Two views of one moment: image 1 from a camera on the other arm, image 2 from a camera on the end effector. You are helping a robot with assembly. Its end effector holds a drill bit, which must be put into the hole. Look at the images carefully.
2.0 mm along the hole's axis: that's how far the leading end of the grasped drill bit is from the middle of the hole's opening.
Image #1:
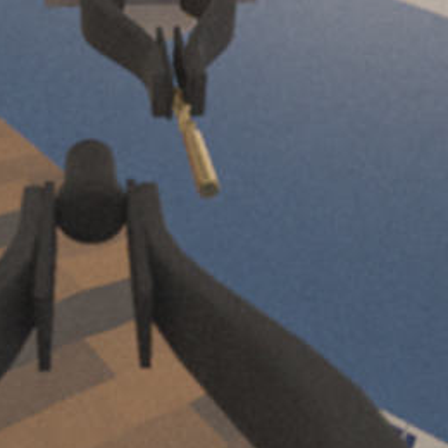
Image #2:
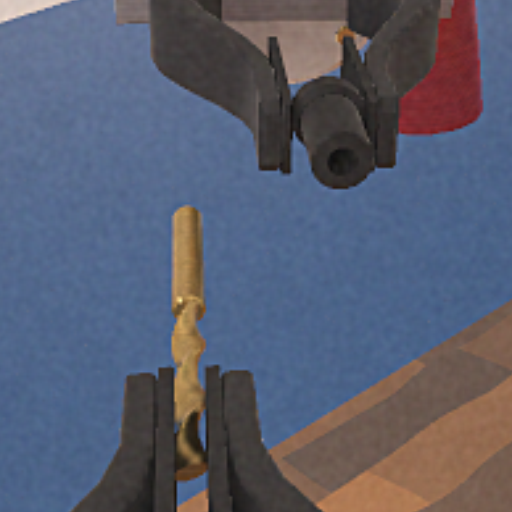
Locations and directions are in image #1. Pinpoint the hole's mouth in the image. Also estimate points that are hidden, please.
[89, 161]
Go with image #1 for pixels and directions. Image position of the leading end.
[208, 189]
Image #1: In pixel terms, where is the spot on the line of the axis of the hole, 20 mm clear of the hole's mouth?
[88, 124]
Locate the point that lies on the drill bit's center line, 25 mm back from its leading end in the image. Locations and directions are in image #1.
[193, 144]
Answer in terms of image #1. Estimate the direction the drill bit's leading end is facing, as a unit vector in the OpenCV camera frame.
[0.02, 0.36, -0.93]
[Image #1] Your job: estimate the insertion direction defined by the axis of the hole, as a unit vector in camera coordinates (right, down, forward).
[0.03, 0.37, -0.93]
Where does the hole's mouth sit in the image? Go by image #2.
[342, 161]
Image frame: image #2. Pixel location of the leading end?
[187, 217]
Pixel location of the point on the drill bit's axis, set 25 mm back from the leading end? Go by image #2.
[188, 295]
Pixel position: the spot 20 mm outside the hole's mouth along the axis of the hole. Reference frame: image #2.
[359, 216]
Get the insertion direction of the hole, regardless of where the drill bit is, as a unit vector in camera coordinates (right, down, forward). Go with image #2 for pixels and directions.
[-0.04, -0.49, 0.87]
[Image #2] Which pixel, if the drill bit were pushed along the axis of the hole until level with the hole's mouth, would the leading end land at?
[187, 212]
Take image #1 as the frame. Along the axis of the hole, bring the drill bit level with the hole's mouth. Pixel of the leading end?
[210, 194]
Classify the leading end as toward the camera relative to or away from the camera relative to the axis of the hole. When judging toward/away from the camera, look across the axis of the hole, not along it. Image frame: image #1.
Away
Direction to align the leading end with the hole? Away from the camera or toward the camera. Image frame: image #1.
Toward
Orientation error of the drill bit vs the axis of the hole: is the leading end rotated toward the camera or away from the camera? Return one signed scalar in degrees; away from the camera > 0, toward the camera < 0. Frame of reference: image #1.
-1
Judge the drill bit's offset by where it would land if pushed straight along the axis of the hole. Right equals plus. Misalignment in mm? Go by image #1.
24.8 mm
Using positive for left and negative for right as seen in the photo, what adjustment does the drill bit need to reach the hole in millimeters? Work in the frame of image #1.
+24.8 mm
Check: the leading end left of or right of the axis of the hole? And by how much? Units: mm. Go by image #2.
Left, 27.9 mm
